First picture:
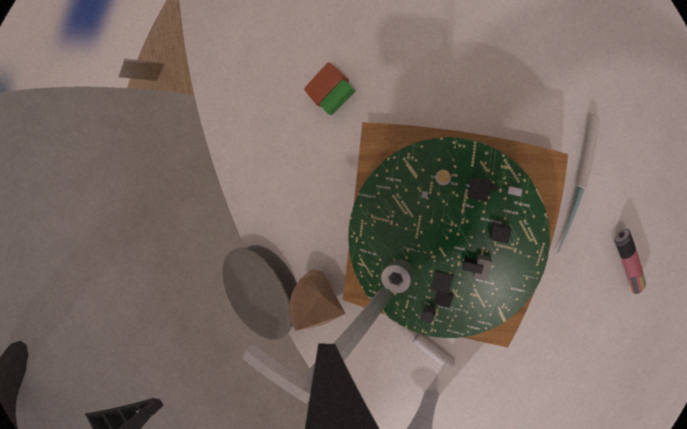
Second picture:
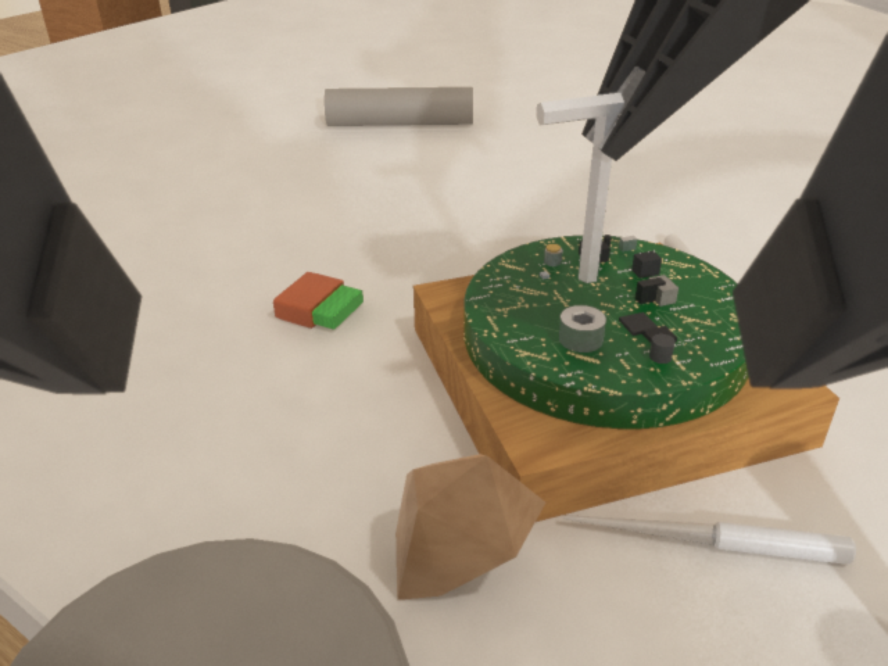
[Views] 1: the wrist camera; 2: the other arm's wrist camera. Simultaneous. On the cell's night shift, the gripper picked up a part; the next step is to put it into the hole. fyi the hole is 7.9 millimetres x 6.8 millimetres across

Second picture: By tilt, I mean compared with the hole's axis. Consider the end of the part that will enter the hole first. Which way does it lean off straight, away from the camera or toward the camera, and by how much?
Away from the camera, 3°
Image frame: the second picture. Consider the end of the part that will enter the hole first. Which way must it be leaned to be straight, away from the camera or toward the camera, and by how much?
Toward the camera, 3°
